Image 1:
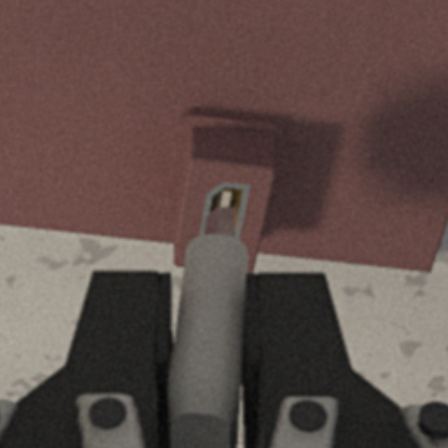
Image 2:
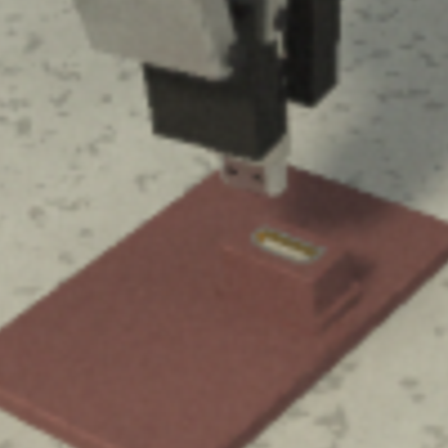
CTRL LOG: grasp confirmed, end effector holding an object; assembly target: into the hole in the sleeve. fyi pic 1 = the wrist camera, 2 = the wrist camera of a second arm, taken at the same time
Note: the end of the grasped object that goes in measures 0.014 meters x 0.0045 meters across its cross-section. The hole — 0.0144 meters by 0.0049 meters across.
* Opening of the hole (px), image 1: (222, 220)
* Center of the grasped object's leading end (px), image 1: (220, 241)
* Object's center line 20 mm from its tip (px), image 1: (211, 330)
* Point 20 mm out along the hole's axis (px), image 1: (223, 302)
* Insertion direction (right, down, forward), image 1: [0.03, -0.58, 0.81]
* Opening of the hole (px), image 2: (285, 245)
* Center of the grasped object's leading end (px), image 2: (252, 185)
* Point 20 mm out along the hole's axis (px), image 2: (281, 164)
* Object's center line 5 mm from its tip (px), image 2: (250, 165)
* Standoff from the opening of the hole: 13.3 mm
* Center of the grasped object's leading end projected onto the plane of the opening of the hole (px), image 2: (255, 238)
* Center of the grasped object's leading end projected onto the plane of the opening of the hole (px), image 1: (220, 189)
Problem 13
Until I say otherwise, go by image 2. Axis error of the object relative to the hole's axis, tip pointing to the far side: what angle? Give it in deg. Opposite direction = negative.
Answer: +2.8
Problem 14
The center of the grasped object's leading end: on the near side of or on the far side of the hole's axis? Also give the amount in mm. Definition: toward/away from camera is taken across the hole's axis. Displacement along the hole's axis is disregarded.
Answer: Far side, 3.0 mm
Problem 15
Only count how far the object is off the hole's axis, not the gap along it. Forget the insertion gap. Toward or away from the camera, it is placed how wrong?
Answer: Too far away from the camera
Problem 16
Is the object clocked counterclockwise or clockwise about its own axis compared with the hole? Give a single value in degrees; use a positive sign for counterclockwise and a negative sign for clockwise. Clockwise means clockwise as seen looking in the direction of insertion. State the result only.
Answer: +7.6
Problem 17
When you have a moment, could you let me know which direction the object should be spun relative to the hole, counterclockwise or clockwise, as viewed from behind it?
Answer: Clockwise
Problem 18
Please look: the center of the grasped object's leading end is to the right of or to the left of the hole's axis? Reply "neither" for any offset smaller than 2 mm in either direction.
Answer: Left
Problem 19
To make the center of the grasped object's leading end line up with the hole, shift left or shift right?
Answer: Right
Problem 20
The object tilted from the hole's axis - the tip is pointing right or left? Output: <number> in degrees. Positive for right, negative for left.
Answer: +2.6
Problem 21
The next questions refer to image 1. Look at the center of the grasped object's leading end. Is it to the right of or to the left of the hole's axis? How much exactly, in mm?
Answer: Left, 0.4 mm
